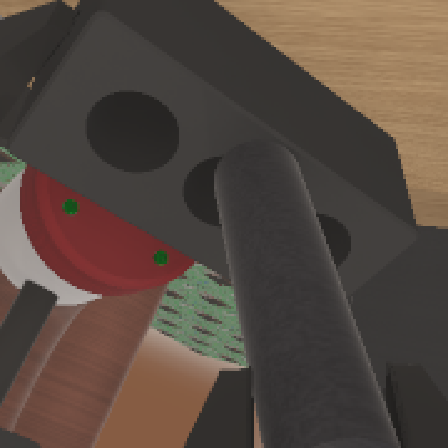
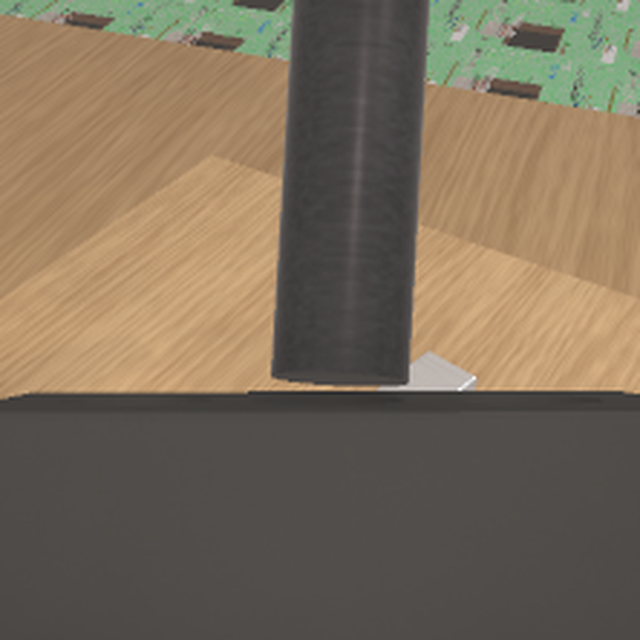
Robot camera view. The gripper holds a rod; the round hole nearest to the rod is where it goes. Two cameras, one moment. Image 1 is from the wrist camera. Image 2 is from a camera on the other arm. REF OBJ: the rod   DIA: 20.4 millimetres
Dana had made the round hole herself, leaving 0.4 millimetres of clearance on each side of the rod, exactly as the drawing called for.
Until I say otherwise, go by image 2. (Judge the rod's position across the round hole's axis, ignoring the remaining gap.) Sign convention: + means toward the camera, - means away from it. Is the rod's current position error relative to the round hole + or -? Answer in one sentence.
The error is -.
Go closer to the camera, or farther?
Closer.
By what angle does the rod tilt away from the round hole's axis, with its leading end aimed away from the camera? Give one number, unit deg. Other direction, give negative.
-8
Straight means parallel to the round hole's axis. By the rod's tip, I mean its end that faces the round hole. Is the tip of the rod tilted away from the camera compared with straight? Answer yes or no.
no
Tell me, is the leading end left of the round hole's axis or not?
no
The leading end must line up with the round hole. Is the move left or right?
left
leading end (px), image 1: (256, 179)
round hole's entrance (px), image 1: (226, 193)
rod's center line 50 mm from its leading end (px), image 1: (294, 317)
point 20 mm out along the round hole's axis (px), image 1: (224, 246)
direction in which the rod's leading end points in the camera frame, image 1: [-0.14, -0.63, 0.77]
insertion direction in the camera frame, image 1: [-0.01, -0.69, 0.73]
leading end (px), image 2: (339, 380)
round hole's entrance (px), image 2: (327, 399)
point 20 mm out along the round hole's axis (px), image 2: (328, 251)
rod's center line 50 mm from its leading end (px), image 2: (358, 44)
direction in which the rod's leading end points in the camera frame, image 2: [-0.06, 1.00, -0.02]
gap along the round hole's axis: 2 mm
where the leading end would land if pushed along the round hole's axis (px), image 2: (339, 395)
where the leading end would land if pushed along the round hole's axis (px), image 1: (256, 174)
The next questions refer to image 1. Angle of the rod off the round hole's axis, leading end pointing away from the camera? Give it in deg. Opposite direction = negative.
4
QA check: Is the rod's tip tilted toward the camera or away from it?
The tip is tilted 4° away from the camera.
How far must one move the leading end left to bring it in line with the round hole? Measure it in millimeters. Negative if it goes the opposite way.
7
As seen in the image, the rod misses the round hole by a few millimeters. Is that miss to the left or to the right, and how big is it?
To the right, 7 mm
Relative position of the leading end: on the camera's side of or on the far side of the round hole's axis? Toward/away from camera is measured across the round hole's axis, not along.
camera's side
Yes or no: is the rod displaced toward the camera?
Yes
